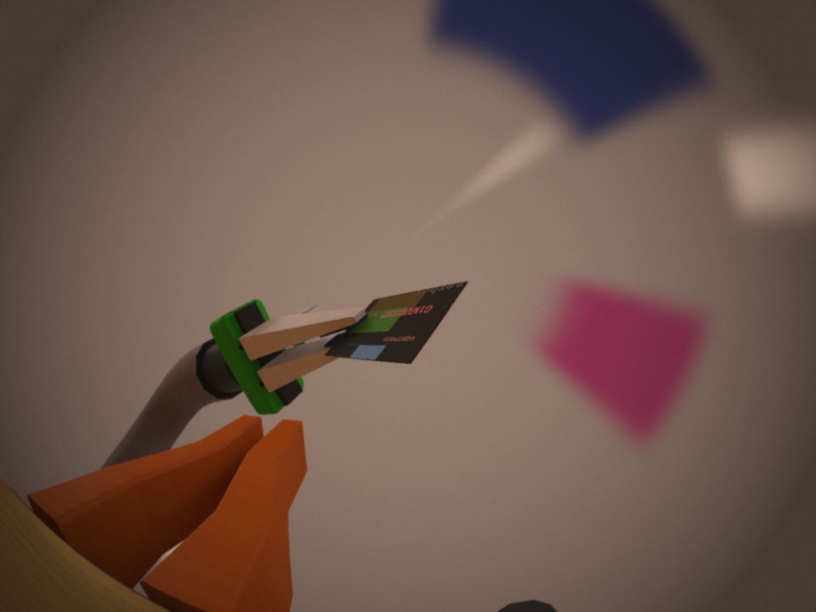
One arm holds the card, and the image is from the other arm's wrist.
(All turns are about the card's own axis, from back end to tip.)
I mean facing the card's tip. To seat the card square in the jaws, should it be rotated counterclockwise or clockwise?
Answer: Clockwise
